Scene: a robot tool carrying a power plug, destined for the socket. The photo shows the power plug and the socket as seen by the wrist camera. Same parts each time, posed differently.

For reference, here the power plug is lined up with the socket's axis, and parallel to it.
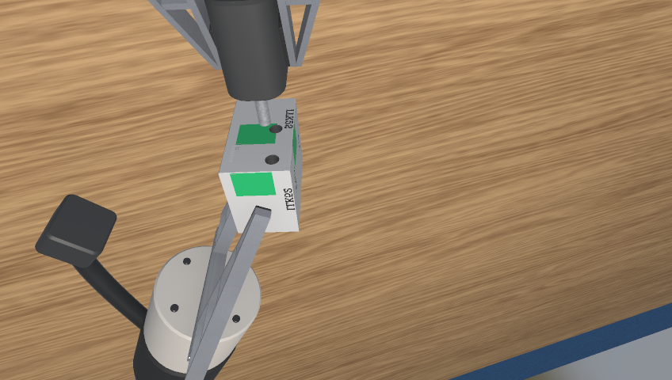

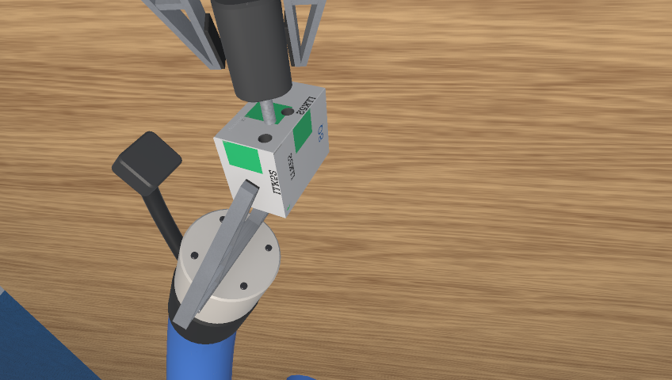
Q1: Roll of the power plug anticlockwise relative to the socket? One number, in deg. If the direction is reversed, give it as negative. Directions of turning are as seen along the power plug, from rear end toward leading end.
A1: 40
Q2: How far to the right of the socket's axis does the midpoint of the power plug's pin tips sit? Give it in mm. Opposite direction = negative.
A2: -3.2
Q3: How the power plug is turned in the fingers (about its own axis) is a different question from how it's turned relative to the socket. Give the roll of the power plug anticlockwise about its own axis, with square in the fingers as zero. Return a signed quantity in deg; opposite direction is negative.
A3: 16

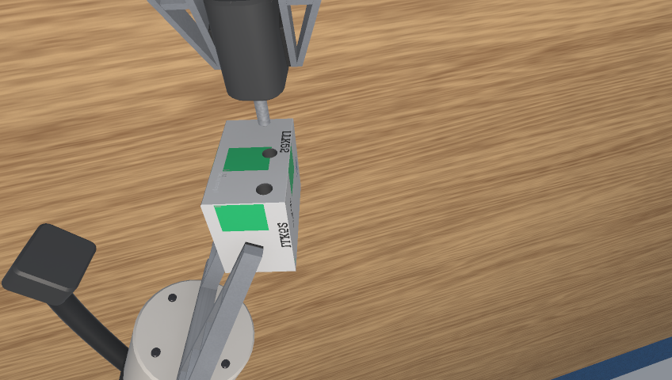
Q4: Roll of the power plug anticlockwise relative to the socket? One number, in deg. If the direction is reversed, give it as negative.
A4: -3
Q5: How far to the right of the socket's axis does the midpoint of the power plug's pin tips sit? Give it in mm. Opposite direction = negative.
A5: 4.2
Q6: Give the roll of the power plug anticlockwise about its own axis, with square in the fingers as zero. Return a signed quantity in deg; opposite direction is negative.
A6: -3
